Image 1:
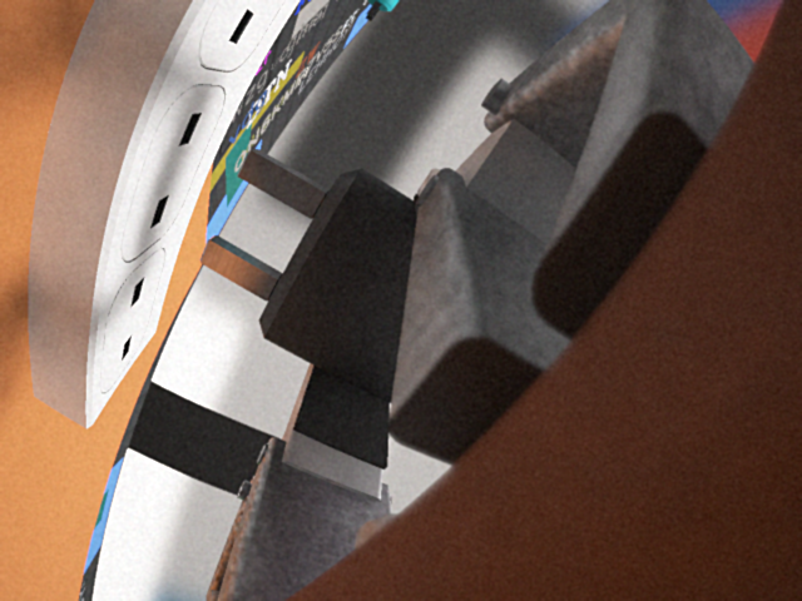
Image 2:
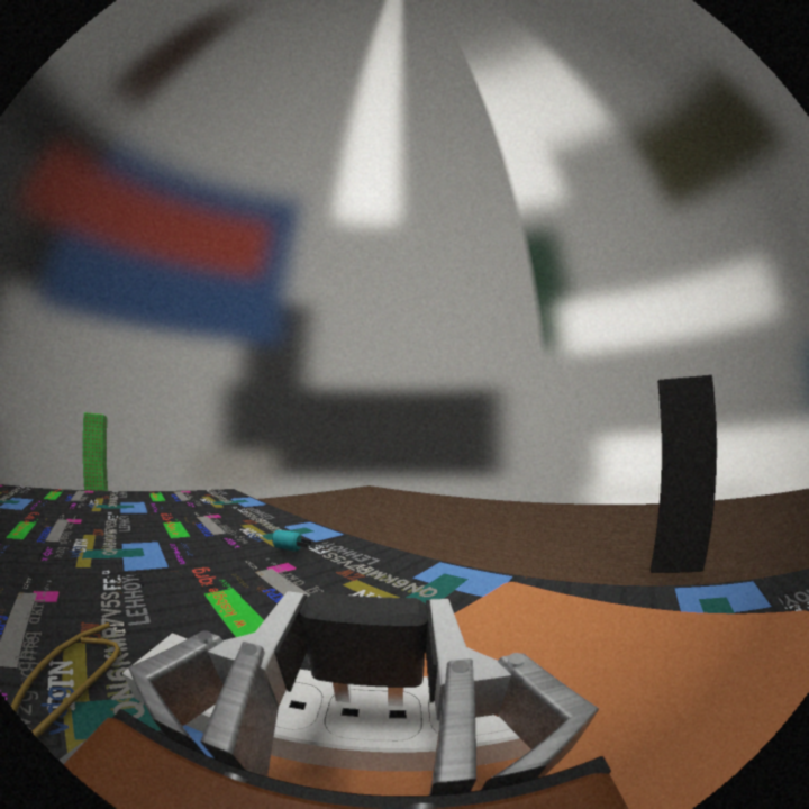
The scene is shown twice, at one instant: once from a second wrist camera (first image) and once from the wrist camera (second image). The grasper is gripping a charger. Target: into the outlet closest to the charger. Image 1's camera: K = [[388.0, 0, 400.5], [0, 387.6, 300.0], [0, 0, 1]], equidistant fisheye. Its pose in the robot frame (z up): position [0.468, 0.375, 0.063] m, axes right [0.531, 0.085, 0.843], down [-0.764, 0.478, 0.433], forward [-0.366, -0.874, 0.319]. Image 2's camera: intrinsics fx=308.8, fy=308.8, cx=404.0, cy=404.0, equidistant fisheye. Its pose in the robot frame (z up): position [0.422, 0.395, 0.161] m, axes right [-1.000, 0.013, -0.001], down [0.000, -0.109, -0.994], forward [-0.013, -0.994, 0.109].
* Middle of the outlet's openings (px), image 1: [173, 171]
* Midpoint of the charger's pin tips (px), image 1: [224, 206]
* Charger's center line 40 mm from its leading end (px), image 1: [380, 296]
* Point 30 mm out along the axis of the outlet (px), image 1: [280, 226]
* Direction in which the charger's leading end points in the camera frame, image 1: [-0.84, -0.49, -0.25]
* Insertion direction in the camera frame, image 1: [-0.84, -0.43, -0.32]
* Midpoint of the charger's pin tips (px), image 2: [369, 701]
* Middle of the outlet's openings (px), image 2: [373, 713]
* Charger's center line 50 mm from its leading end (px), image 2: [364, 622]
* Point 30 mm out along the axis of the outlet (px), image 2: [370, 674]
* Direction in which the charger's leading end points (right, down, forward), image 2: [-0.02, 1.00, -0.02]
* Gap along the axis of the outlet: 16.8 mm
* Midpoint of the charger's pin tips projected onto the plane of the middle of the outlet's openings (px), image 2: [371, 722]
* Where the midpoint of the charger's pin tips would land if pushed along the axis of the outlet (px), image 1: [162, 174]

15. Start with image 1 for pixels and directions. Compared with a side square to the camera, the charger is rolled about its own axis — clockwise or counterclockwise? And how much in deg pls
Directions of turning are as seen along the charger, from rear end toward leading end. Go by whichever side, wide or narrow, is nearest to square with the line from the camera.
Counterclockwise, 22°

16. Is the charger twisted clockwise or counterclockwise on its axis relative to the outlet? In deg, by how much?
Clockwise, 1°

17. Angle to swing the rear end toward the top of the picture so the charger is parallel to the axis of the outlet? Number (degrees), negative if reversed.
3

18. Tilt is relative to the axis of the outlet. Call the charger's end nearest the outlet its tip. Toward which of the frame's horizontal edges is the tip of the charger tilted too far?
Toward the top edge

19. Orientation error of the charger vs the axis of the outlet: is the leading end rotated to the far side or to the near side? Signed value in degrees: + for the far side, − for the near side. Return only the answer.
4

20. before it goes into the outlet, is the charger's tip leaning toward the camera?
no

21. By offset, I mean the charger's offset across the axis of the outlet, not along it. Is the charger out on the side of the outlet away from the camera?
No

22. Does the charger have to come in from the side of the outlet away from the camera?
No
